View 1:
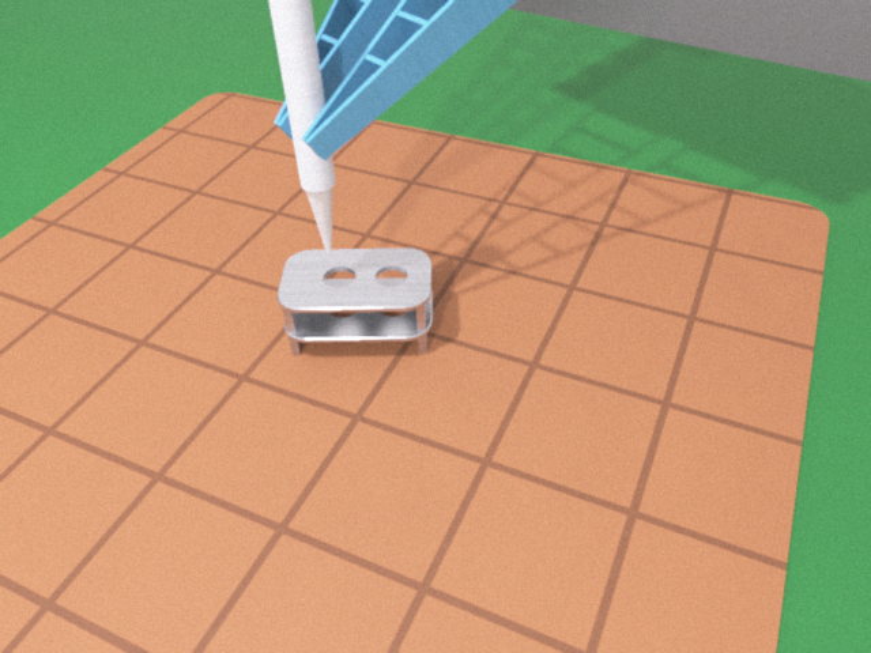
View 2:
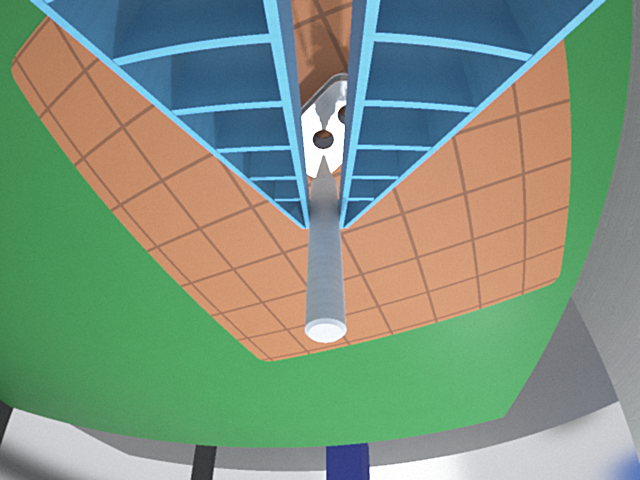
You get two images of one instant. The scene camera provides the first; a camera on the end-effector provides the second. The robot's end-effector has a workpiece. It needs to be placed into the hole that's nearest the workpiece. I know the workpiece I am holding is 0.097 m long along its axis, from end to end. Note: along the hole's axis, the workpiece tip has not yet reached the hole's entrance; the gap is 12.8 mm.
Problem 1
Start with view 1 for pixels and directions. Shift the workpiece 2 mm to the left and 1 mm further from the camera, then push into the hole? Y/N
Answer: No. That move goes the wrong way. Shift the workpiece 2 mm to the right and 1 mm further from the camera. Then guide it straight in.
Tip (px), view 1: (328, 251)
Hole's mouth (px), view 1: (339, 277)
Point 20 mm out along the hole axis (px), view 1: (332, 230)
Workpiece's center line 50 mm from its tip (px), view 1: (307, 112)
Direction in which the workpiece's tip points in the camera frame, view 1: [0.04, 0.72, 0.69]
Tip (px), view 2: (323, 155)
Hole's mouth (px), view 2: (323, 139)
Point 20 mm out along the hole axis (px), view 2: (323, 157)
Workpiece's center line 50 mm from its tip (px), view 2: (324, 220)
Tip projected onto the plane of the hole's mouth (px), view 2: (323, 144)
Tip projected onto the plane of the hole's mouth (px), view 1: (333, 280)
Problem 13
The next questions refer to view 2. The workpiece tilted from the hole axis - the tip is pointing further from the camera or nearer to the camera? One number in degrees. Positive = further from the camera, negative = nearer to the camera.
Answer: 0.0
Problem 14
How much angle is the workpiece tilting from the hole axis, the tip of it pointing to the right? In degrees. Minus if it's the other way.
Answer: -0.1
